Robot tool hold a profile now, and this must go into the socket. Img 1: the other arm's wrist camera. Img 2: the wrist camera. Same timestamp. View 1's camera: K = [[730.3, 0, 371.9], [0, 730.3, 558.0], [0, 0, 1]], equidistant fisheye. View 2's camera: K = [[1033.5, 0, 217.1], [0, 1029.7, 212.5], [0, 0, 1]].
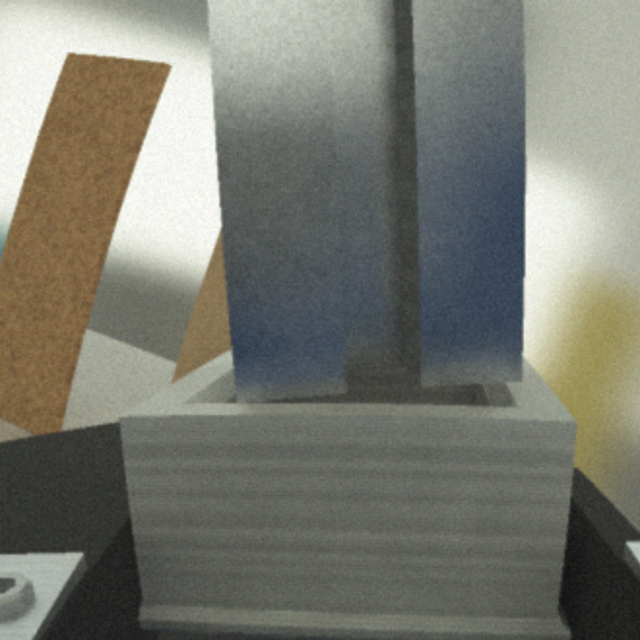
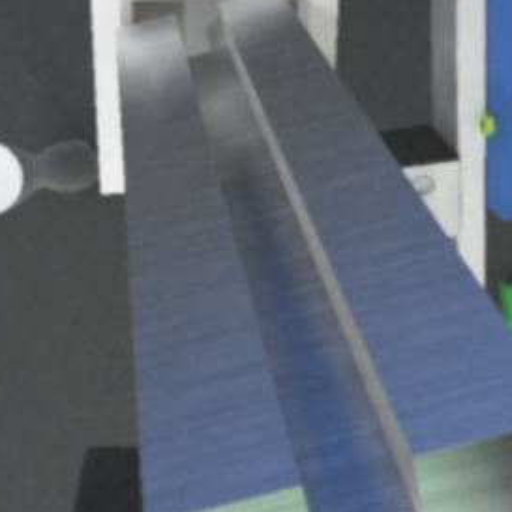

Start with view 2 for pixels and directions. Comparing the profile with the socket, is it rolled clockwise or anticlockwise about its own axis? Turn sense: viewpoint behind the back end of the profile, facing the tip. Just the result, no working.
Anticlockwise
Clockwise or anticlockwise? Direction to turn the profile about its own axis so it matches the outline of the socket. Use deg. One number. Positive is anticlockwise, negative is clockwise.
-14
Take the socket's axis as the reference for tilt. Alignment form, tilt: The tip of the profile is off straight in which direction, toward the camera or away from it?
The tip is off straight by 2° toward the camera.
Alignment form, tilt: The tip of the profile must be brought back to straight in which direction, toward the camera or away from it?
The tip must be brought back 2° away from the camera.
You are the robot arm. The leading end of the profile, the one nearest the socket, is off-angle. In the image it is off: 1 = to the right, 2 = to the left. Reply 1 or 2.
2
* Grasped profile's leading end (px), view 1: [361, 357]
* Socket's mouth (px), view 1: [361, 373]
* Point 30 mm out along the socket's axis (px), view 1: [360, 128]
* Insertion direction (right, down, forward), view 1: [0.00, 0.91, 0.42]
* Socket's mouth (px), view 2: [215, 82]
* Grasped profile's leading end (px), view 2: [215, 85]
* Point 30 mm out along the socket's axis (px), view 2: [218, 137]
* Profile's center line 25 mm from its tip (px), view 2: [231, 134]
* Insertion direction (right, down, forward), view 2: [-0.02, -0.41, 0.91]
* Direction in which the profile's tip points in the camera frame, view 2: [-0.11, -0.43, 0.90]
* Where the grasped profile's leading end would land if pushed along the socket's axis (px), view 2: [215, 82]
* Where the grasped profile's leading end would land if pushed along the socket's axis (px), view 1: [361, 373]
